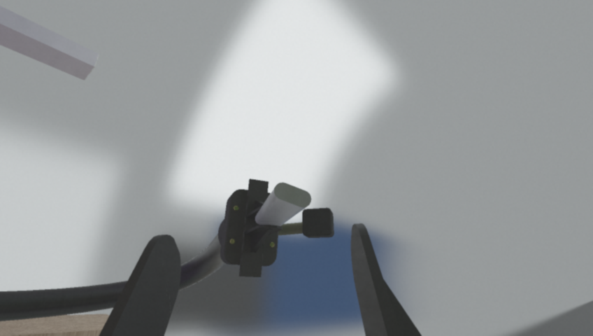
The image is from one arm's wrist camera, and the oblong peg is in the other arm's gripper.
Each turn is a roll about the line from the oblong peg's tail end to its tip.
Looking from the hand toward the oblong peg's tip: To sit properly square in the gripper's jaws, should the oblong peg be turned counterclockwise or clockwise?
Clockwise

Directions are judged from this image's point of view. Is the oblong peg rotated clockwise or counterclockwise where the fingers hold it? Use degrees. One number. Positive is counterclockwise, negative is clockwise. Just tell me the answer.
-16

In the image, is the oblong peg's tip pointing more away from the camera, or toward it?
Toward
